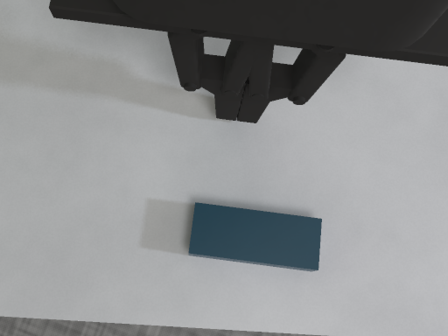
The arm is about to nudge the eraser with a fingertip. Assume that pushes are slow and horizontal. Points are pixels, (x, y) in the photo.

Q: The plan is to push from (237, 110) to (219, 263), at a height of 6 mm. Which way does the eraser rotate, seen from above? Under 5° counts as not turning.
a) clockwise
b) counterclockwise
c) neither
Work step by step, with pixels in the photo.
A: In the photo, it goes mostly down.
The center of mass is at (254, 237).
The push's line passes left of the center of mass.
Pushing down, left of the center of mass, turns it counterclockwise.
Answer: b
